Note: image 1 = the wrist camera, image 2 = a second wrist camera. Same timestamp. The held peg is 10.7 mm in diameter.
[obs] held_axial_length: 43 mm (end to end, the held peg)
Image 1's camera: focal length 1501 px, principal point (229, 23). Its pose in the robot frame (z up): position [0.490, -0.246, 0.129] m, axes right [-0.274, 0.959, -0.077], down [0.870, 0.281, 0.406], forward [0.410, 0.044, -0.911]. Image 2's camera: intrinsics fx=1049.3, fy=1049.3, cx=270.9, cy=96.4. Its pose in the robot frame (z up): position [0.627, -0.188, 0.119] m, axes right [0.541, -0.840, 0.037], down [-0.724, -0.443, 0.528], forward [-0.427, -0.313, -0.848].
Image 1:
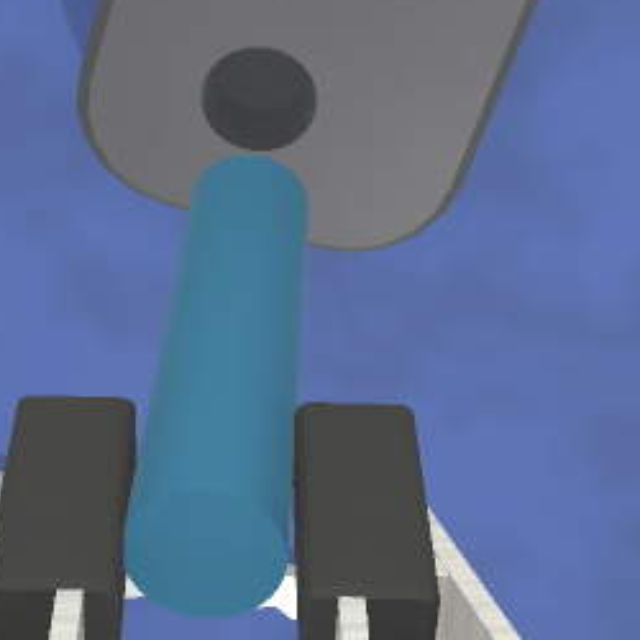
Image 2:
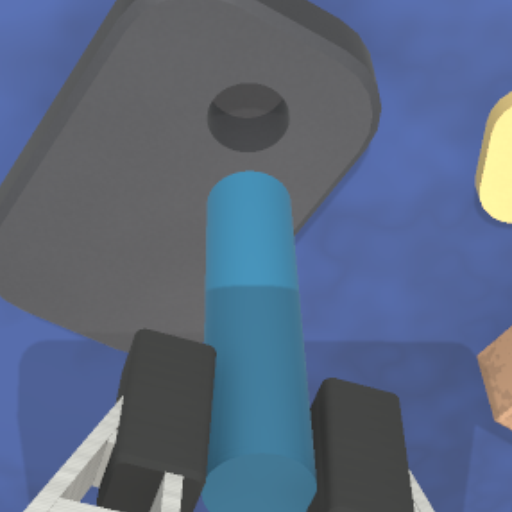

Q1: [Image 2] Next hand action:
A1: It's lined up and straight, so guide it straight in.
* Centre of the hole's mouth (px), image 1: (259, 99)
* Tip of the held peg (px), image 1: (249, 207)
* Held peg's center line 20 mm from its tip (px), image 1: (232, 340)
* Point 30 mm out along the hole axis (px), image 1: (237, 262)
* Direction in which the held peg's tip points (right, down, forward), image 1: [0.08, -0.41, 0.91]
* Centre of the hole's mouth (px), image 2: (248, 118)
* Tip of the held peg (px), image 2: (248, 205)
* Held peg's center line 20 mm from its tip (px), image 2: (253, 317)
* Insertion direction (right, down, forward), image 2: [-0.04, -0.53, 0.85]
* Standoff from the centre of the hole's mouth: 20.7 mm
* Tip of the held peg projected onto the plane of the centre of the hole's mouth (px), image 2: (246, 116)
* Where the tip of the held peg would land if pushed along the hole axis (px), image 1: (262, 102)
